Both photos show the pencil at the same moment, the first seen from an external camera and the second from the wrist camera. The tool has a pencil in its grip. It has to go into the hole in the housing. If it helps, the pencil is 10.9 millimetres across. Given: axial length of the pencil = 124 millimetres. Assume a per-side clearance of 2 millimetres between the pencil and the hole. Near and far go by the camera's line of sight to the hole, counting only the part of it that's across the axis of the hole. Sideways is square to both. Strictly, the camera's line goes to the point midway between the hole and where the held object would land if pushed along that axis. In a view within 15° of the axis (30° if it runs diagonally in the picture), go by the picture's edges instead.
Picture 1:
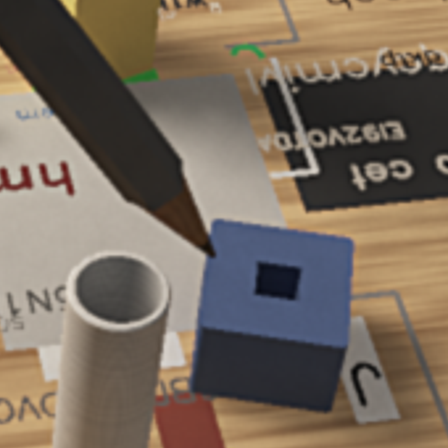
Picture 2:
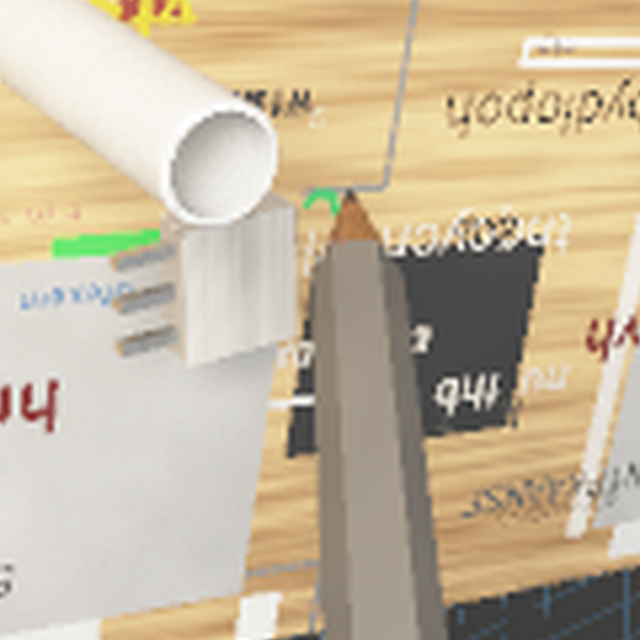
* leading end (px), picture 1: (213, 255)
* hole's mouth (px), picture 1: (119, 289)
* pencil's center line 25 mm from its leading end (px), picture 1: (154, 181)
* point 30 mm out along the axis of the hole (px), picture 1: (134, 165)
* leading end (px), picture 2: (349, 193)
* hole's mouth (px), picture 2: (221, 165)
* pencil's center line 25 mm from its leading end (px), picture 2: (356, 277)
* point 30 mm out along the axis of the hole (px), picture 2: (345, 252)
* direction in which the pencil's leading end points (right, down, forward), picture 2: [0.00, -0.55, 0.84]
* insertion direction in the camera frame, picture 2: [-0.49, -0.48, 0.73]
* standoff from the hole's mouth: 8 mm
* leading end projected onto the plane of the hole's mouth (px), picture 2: (317, 171)
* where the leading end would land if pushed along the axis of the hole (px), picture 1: (207, 287)

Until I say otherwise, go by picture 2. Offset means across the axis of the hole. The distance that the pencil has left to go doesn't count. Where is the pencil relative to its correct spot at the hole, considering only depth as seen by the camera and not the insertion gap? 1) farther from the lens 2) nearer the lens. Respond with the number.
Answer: 1

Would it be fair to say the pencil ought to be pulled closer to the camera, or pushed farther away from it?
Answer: pulled

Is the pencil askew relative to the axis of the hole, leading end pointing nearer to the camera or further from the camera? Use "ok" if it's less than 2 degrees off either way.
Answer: further

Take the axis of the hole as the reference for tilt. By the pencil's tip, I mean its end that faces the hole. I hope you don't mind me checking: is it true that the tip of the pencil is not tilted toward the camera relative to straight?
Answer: Yes

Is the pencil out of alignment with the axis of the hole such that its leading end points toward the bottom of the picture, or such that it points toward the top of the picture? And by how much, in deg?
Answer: 19 degrees up

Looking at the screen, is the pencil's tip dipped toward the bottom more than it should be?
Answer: No

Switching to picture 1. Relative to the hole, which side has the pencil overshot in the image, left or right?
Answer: Right

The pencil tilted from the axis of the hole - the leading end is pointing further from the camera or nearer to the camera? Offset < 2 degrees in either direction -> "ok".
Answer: further

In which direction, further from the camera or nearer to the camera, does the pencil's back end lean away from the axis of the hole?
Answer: nearer
